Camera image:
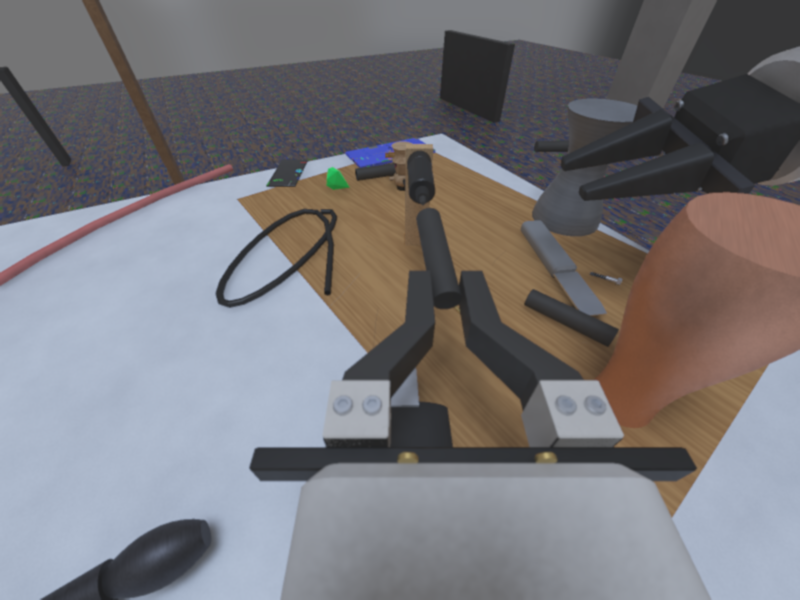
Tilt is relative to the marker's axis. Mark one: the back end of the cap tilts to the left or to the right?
right

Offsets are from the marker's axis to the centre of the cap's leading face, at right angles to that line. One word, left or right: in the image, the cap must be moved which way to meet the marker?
left

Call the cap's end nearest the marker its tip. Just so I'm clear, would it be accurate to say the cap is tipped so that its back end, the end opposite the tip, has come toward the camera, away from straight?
No

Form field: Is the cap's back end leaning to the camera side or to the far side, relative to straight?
The back end leans 8.2° to the far side.

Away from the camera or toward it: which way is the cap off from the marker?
toward

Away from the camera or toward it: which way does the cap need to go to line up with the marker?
away
